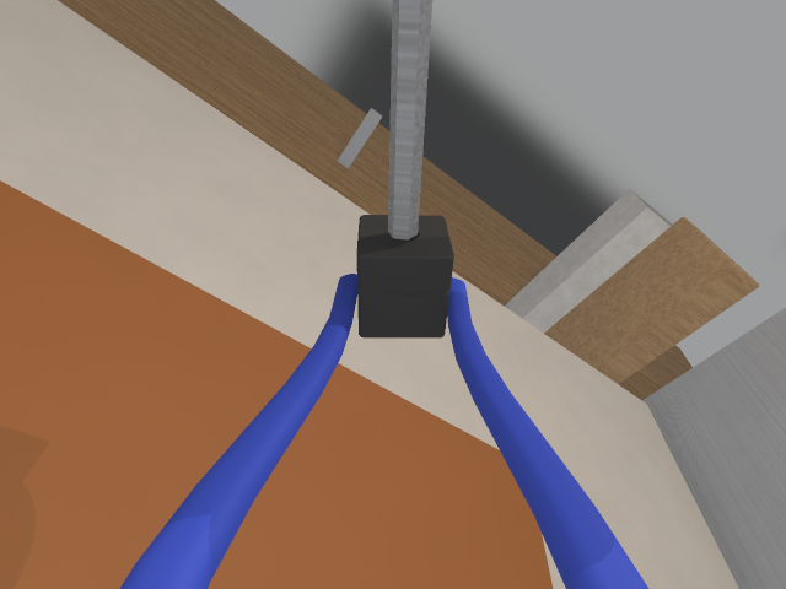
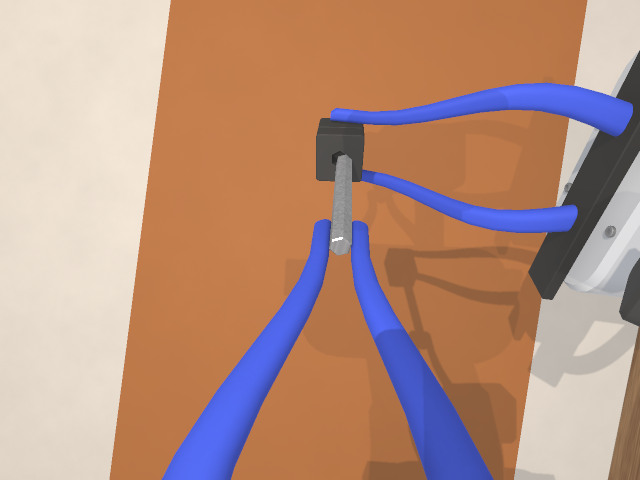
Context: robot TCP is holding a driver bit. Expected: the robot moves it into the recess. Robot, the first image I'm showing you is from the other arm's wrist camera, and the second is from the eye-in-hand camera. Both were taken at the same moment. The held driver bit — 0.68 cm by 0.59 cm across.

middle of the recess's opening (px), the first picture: (403, 234)
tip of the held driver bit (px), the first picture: (402, 234)
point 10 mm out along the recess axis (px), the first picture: (405, 193)
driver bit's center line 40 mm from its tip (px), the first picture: (411, 31)
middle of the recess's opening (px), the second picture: (339, 159)
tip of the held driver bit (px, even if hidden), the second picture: (344, 161)
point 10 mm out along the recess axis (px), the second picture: (338, 168)
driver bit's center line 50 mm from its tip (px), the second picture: (341, 223)
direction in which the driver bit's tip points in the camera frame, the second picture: [0.07, -0.56, 0.82]
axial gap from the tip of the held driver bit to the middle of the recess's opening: 1.1 mm
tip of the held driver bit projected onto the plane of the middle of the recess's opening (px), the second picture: (344, 160)
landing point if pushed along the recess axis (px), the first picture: (402, 238)
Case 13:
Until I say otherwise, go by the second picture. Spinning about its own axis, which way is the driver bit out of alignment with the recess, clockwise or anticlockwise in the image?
It's out clockwise.
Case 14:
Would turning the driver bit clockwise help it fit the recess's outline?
No.
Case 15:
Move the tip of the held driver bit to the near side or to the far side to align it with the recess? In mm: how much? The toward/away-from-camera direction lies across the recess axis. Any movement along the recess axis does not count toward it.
near side, 0.4 mm
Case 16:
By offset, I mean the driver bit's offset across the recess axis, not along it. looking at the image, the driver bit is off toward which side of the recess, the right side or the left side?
the right side
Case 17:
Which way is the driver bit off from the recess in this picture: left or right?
right
